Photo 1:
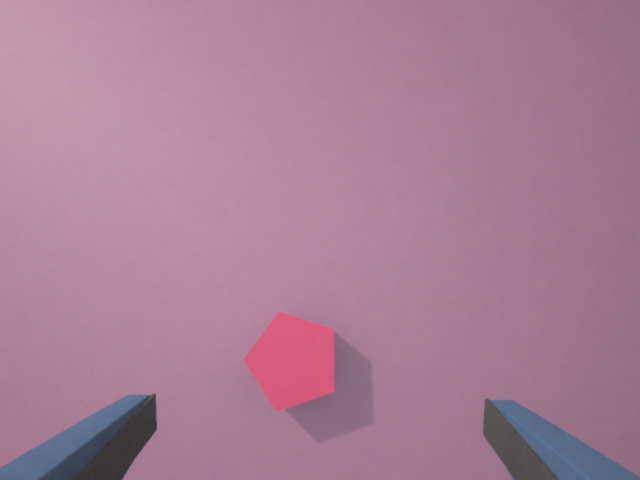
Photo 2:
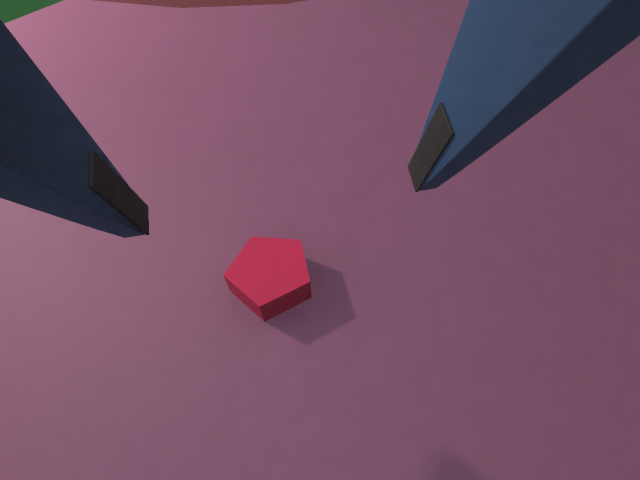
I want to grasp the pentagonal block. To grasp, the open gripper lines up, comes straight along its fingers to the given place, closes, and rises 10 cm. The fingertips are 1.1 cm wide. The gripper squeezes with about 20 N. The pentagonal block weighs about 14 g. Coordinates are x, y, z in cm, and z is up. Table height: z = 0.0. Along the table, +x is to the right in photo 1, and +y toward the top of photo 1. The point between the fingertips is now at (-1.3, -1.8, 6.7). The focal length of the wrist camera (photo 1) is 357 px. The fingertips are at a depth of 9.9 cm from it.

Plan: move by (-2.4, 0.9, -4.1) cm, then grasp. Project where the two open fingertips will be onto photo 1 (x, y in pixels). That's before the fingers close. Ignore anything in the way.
(145, 364) and (374, 367)

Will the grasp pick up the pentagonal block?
No.

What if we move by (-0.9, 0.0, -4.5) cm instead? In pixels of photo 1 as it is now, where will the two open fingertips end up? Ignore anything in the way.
(183, 388) and (410, 392)

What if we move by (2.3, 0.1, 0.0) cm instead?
(238, 408) and (565, 413)

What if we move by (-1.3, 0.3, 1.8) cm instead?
(69, 413) and (462, 419)
